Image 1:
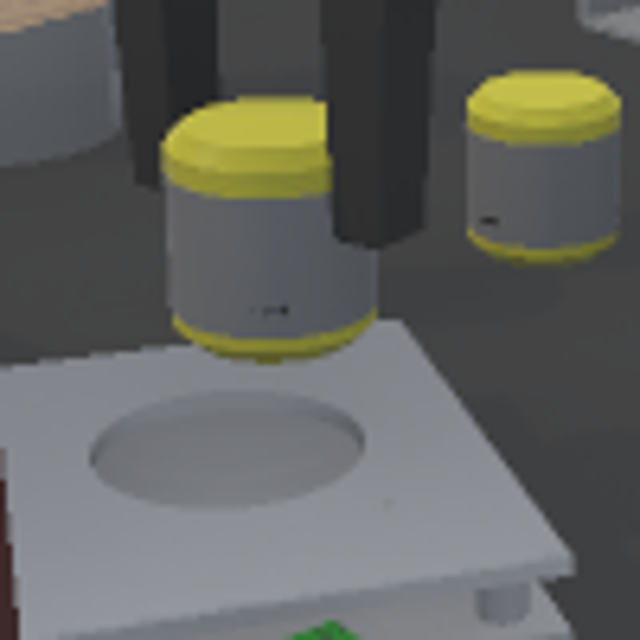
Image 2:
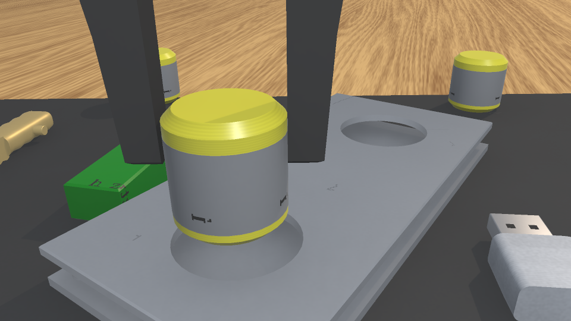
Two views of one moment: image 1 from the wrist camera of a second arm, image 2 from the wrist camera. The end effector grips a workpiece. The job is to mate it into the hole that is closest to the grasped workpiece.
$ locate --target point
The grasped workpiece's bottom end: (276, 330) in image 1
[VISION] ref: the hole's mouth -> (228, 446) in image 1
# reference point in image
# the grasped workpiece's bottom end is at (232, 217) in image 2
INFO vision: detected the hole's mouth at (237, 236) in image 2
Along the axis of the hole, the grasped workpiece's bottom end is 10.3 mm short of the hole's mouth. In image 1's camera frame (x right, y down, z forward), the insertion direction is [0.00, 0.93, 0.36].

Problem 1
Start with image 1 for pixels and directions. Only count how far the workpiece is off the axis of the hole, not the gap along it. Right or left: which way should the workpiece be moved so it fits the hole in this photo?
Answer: left
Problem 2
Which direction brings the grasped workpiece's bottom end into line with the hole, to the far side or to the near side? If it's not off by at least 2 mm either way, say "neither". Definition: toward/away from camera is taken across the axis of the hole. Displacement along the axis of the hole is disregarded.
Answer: near side
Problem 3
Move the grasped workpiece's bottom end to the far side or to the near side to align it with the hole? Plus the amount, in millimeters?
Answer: near side, 6.2 mm
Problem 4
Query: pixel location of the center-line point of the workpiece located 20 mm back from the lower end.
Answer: (270, 152)
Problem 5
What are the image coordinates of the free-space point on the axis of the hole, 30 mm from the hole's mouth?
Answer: (215, 177)
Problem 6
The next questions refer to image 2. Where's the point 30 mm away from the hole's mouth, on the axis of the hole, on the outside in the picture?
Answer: (228, 107)
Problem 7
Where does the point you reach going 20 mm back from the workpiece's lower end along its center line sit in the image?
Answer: (224, 121)
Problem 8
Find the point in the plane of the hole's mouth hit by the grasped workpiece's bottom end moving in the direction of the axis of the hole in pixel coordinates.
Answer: (235, 260)
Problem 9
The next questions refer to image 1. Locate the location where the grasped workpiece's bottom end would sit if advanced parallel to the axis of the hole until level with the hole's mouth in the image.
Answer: (280, 419)
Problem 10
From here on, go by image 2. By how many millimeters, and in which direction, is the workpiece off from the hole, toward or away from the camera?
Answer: 8.3 mm toward the camera
